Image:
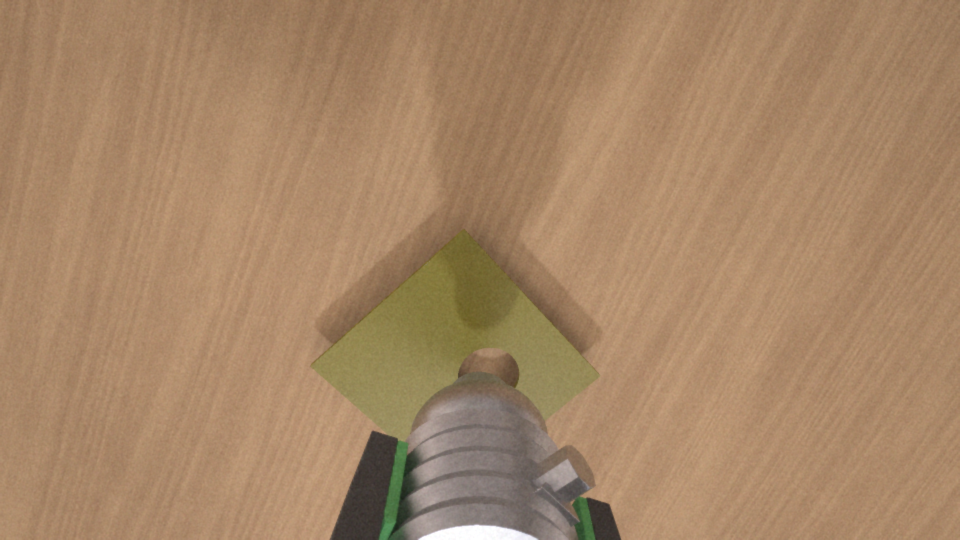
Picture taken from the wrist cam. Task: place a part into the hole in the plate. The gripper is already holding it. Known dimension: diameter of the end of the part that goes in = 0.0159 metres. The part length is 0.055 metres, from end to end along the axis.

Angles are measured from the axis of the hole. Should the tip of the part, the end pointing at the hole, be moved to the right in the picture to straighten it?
No

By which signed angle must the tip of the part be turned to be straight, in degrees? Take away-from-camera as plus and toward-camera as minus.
+5°

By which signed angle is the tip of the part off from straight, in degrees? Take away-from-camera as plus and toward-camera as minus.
-5°

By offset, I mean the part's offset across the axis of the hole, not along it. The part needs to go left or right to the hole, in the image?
Right

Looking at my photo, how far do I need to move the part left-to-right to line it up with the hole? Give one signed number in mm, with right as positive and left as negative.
+3.4 mm

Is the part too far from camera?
No

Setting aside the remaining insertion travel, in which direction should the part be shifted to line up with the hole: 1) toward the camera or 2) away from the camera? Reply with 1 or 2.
2

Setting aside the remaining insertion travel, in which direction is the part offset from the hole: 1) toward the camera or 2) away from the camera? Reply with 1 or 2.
1
